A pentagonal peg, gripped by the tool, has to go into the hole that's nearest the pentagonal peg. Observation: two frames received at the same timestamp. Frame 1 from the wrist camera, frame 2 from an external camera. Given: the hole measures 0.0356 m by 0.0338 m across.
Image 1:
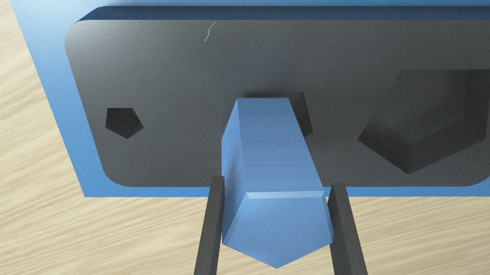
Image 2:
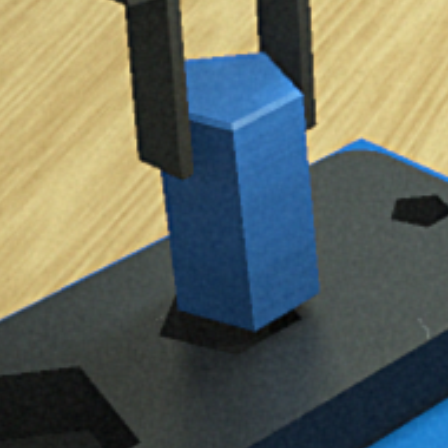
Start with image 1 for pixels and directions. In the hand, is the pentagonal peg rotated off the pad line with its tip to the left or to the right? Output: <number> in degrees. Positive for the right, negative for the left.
-6
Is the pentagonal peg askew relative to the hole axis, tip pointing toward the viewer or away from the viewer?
away
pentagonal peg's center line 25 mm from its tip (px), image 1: (267, 160)
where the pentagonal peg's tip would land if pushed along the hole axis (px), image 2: (248, 303)
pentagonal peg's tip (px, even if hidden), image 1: (260, 126)
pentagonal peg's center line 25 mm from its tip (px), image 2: (238, 210)
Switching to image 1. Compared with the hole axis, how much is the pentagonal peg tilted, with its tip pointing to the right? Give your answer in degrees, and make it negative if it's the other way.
-4
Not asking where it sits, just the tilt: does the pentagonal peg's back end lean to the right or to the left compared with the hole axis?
right
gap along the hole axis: 0.35 cm
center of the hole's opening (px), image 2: (228, 314)
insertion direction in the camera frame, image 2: [-0.05, 0.83, 0.55]
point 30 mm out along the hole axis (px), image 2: (218, 212)
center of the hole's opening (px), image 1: (275, 122)
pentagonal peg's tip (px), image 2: (247, 291)
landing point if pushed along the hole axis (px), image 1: (260, 122)
